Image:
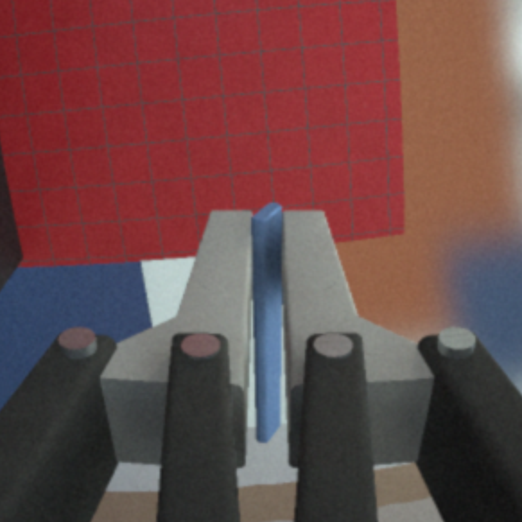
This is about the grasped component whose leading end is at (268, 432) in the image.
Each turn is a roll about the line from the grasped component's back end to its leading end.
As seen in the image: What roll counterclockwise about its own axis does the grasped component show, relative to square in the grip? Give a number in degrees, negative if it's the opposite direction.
-28

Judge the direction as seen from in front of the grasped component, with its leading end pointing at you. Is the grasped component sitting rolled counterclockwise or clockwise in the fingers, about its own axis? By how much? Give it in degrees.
counterclockwise, 28°

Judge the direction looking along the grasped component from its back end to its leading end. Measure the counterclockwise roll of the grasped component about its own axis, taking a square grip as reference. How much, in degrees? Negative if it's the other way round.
-28

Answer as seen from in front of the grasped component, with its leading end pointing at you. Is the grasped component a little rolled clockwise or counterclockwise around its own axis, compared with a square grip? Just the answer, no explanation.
counterclockwise
